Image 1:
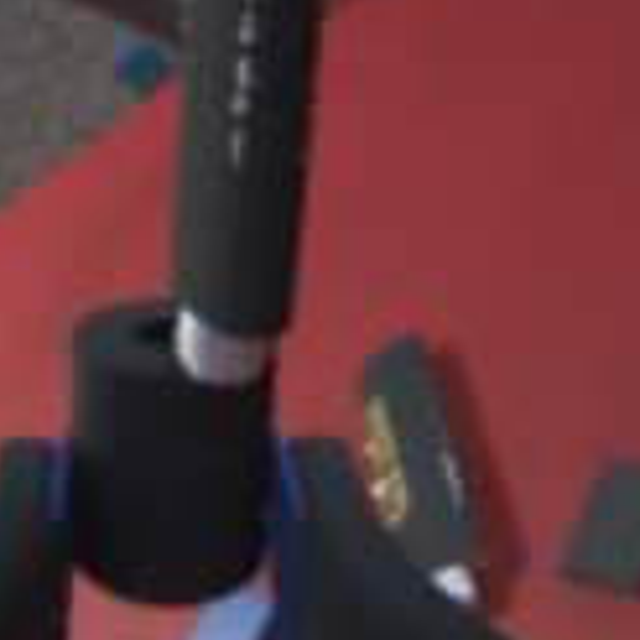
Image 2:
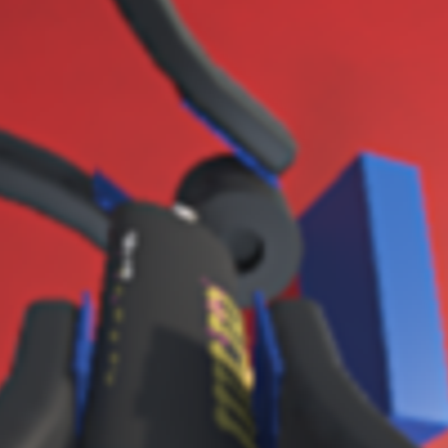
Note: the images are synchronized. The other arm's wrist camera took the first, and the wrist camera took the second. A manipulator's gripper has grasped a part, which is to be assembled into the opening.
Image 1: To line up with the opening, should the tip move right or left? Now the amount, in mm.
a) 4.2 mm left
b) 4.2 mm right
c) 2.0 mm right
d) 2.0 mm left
a
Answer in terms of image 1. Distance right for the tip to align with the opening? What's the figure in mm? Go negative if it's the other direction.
-4.2
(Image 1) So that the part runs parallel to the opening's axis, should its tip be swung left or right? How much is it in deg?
3 degrees right
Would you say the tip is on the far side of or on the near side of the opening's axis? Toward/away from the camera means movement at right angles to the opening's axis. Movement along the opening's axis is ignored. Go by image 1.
near side
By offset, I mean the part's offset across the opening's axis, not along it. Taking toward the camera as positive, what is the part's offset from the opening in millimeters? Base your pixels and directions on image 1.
9.6 mm
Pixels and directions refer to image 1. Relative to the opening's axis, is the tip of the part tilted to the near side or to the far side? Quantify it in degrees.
1 degree to the near side
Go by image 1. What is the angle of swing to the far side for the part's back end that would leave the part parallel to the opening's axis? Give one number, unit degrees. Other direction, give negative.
-1
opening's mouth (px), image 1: x=173, y=331
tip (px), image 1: x=222, y=369
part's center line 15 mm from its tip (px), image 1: x=237, y=192
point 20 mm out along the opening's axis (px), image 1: x=176, y=111
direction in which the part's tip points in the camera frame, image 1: [-0.05, 0.87, 0.48]
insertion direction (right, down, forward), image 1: [0.00, 0.87, 0.50]
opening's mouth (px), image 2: x=239, y=251
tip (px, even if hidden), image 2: x=173, y=227
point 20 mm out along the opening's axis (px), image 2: x=251, y=301
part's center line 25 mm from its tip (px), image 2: x=173, y=298
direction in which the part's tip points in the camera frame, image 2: [0.03, -0.46, 0.89]
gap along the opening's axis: 0.7 mm
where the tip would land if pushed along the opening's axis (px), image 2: x=173, y=226
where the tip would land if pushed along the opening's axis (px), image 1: x=221, y=376
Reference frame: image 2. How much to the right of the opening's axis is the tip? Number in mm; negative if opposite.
-8.9
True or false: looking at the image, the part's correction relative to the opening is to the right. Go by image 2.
True
